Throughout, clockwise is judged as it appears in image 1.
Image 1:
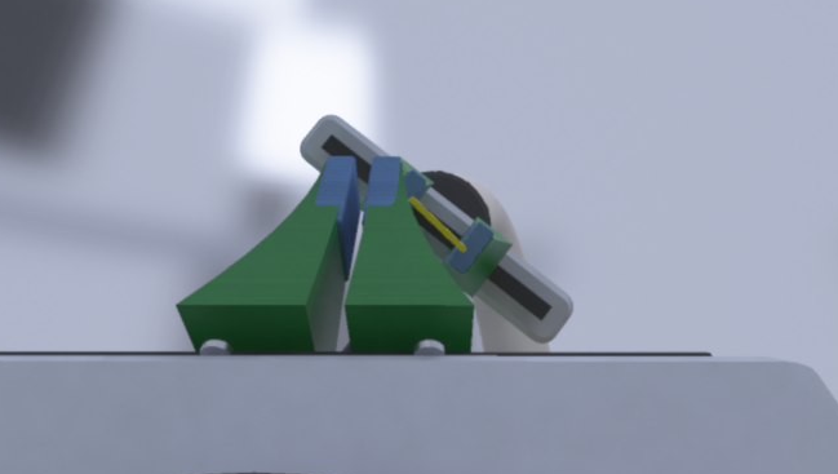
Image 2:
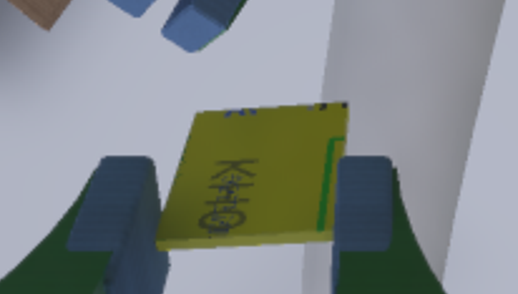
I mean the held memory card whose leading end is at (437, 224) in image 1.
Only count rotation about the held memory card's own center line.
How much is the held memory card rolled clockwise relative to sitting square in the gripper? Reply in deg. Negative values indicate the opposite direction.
6
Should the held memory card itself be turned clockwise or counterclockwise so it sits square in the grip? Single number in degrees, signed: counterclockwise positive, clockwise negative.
6
